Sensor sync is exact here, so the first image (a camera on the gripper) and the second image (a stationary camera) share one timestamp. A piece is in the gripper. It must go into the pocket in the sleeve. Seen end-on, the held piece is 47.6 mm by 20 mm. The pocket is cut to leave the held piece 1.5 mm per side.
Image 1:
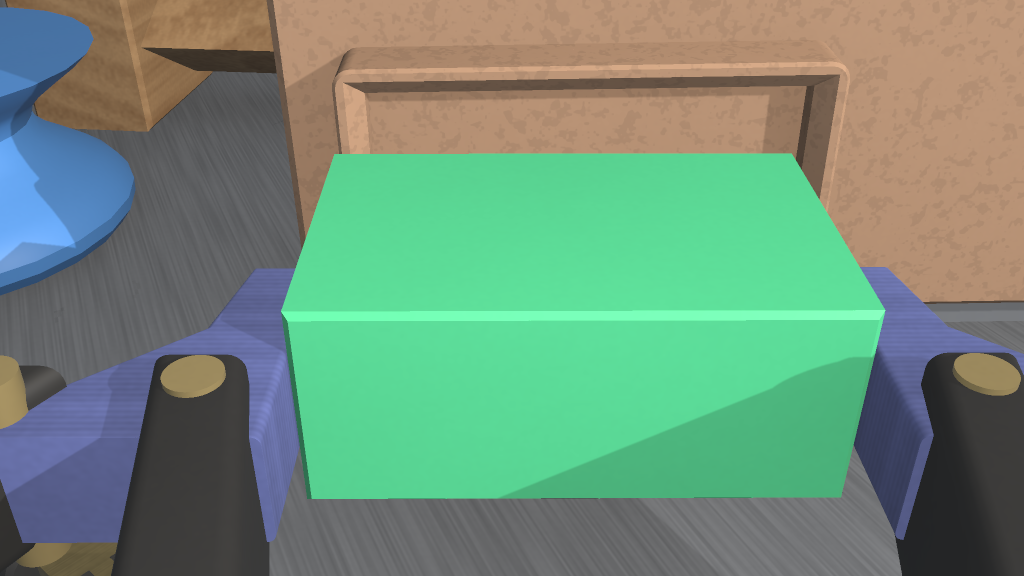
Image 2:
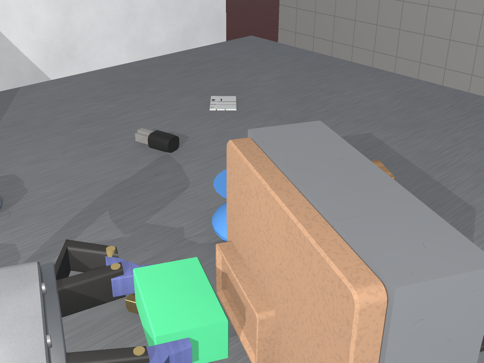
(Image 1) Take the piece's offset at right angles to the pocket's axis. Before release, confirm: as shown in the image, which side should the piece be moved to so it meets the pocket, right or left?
Right
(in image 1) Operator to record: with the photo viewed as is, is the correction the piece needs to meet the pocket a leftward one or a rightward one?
Rightward
